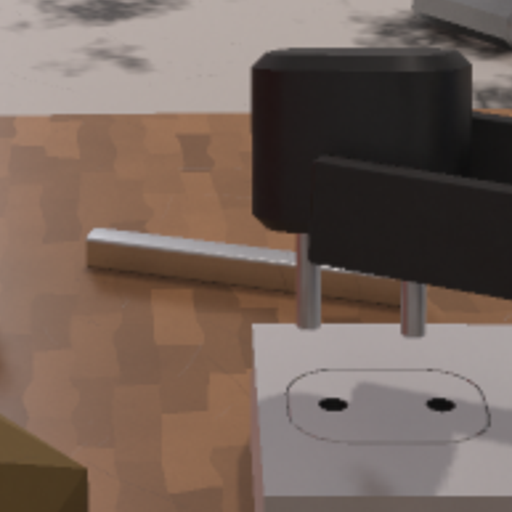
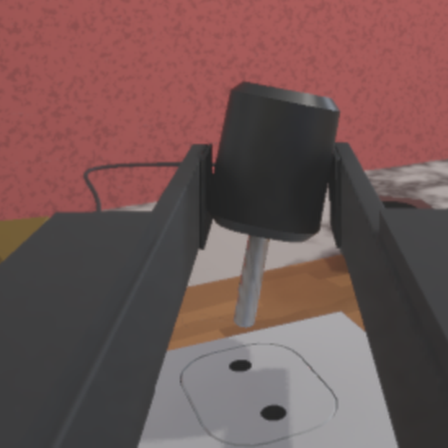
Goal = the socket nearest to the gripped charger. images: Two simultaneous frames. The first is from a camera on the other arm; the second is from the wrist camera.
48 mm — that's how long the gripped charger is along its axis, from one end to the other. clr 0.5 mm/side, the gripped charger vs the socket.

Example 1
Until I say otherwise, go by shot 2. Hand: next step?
Swing the gripped charger's tail end 12 deg left and 6 deg towards the camera, pivoting on its leading end. Roll it 23 deg counterclockwise, as seen from its tail end. Shift the gripped charger 2.2 mm right and 4.8 mm towards the camera. Then slide it straight in.

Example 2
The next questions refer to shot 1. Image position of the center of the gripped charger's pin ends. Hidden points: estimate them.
(360, 332)

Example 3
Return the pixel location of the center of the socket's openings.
(386, 404)

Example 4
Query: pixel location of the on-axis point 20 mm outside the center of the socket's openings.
(392, 301)

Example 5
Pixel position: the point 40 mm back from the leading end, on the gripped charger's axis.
(360, 101)

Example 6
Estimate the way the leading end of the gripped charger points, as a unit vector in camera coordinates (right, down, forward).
[0.02, 0.98, 0.19]

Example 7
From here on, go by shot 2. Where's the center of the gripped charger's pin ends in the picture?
(244, 308)

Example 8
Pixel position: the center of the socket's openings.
(255, 387)

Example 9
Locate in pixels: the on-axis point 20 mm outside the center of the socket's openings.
(255, 290)

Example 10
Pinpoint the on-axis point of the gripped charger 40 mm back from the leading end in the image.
(279, 125)

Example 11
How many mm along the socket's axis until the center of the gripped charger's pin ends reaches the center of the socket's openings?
14.3 mm

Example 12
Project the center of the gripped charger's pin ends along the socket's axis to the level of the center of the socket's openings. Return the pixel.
(245, 375)

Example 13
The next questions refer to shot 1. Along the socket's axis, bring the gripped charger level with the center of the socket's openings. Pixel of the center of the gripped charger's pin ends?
(357, 405)

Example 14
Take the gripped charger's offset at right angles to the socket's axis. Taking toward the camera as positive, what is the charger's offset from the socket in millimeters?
1.0 mm
